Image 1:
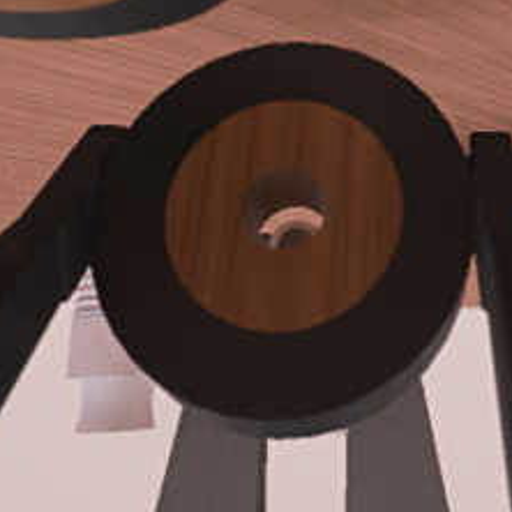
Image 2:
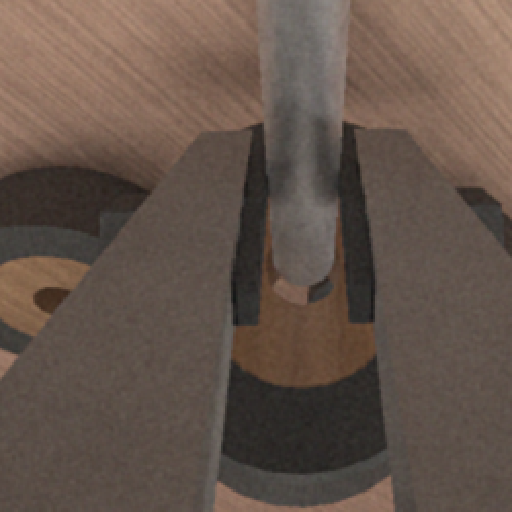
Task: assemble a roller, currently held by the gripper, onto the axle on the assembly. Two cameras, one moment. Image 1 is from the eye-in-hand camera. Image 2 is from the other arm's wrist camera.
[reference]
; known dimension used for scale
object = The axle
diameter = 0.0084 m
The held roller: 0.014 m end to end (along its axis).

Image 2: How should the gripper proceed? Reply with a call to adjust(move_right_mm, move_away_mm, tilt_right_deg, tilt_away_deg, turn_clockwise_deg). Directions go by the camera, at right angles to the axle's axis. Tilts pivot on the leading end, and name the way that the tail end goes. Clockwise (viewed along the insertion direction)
adjust(0.0, 0.2, 0, 0, 0)
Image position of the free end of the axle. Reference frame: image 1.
(295, 245)
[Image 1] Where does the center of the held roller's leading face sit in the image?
(294, 244)
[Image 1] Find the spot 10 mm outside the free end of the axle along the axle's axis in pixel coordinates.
(288, 220)
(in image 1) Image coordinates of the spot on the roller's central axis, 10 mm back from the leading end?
(287, 218)
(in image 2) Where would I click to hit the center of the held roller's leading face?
(303, 263)
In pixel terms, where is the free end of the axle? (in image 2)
(303, 258)
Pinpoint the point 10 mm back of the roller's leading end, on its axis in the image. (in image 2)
(303, 291)
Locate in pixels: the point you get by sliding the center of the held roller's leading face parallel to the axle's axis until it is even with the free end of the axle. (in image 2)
(303, 260)
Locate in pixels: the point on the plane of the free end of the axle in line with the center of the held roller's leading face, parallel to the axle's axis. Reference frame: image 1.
(295, 247)
